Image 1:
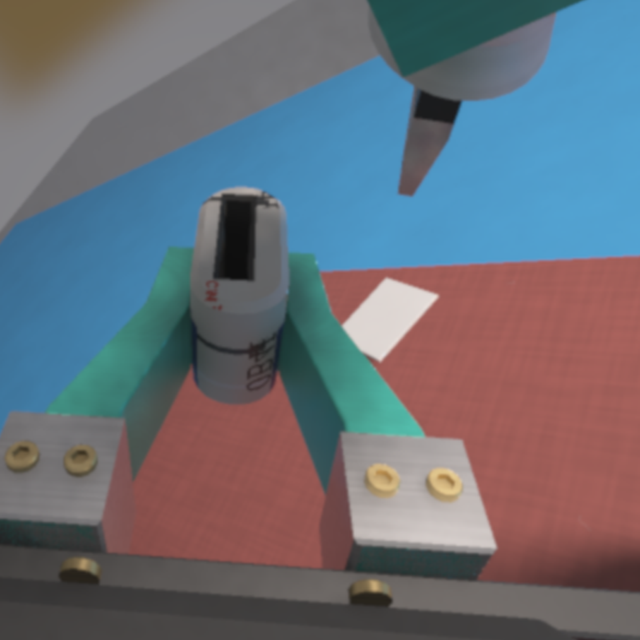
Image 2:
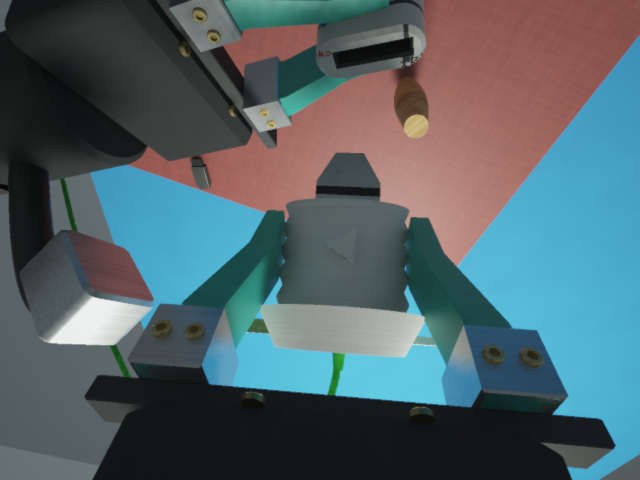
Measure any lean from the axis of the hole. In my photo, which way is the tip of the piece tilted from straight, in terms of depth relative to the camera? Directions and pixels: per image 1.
Away from the camera

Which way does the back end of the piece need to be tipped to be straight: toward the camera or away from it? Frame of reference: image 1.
The back end needs to be tipped away from the camera.

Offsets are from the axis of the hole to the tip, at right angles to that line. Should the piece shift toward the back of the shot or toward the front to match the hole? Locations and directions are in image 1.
Toward the back

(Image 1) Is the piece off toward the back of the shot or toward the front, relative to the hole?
Toward the front

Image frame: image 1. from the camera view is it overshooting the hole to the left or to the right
to the right

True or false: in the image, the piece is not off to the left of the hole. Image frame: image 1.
True

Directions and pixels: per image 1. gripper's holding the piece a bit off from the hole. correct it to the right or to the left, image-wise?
to the left

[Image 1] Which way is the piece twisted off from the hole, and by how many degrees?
Clockwise, 13°
